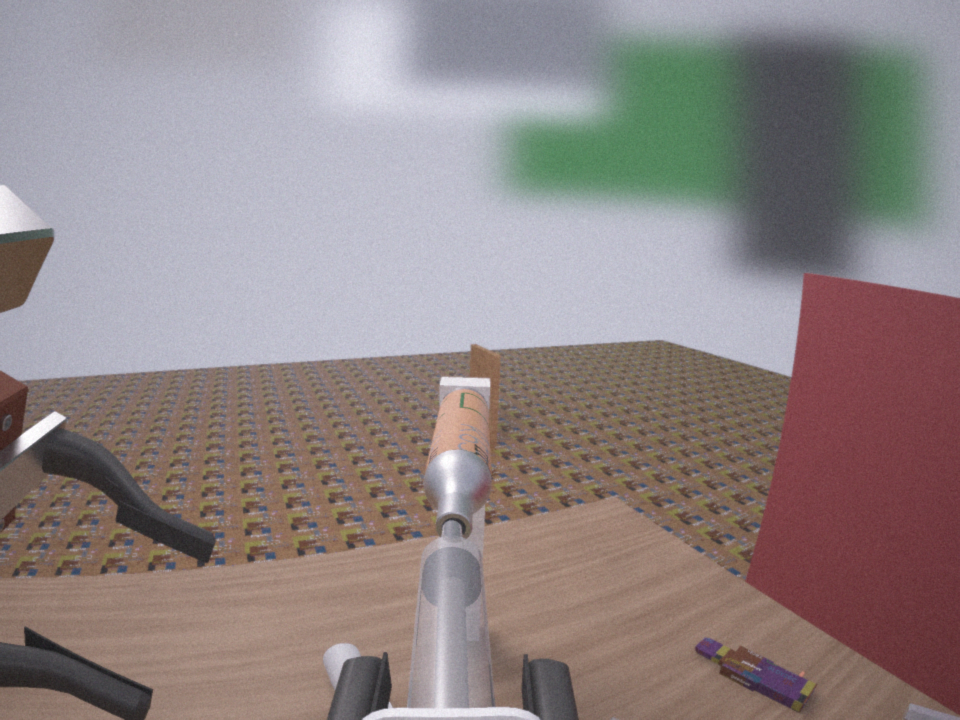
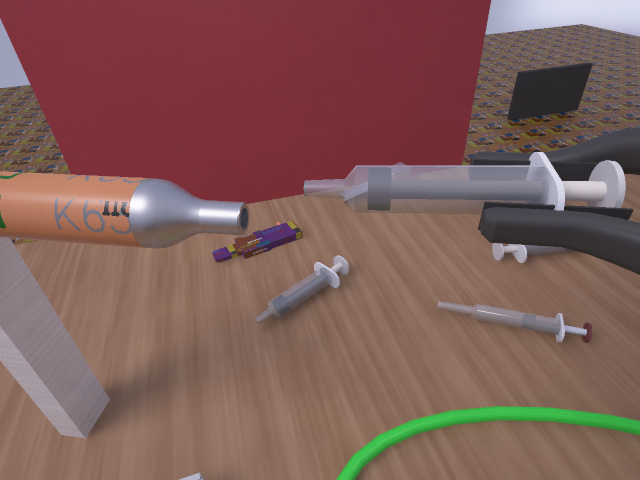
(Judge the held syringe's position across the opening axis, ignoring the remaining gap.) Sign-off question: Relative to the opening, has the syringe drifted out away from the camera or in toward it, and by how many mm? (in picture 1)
In toward the camera, 11 mm

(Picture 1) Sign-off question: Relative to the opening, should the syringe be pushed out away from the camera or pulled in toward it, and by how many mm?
Out away from the camera, 11 mm

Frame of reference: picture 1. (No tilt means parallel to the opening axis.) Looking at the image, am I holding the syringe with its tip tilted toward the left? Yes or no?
Yes

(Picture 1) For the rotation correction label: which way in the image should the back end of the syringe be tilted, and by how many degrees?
Left, 2°
